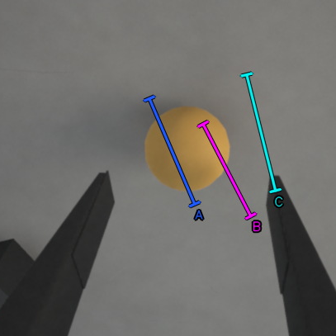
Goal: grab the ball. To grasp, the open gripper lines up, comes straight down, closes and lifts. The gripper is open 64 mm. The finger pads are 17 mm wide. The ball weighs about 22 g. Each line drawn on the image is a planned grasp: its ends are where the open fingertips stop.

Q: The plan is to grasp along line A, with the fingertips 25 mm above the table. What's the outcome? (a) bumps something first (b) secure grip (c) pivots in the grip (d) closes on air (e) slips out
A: b
